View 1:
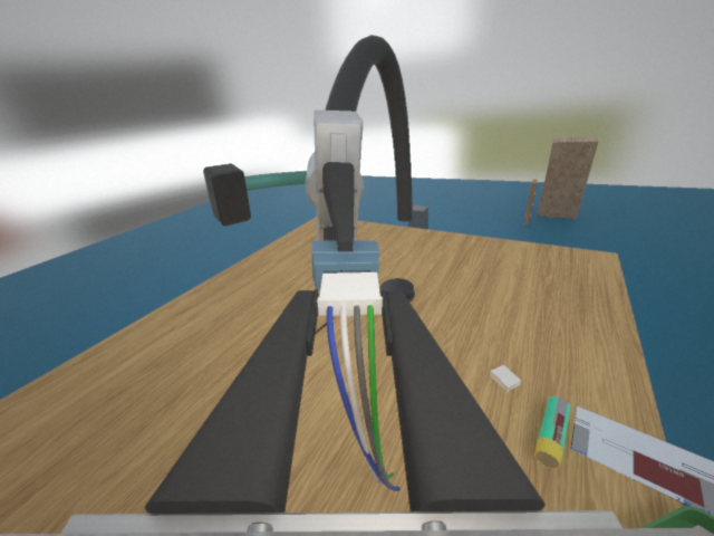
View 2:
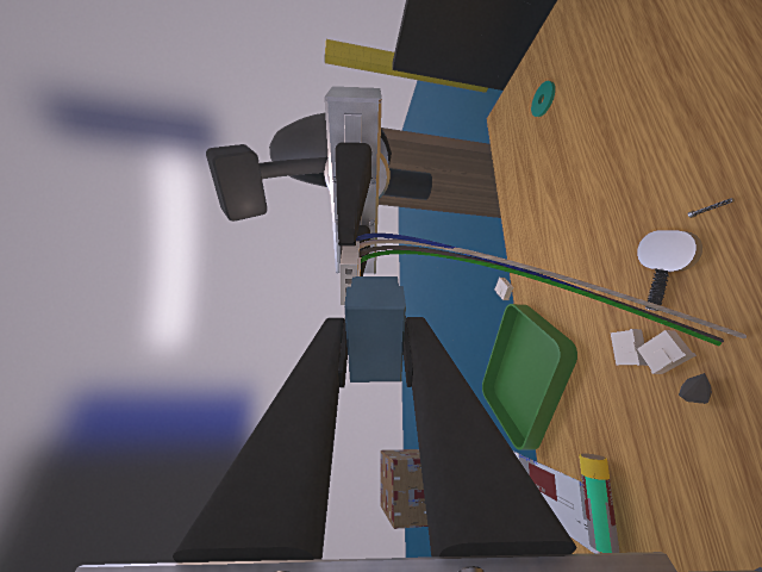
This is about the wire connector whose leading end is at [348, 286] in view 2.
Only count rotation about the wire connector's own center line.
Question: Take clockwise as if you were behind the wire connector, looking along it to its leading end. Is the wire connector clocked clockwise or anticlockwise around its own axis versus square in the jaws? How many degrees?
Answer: 2 degrees anticlockwise
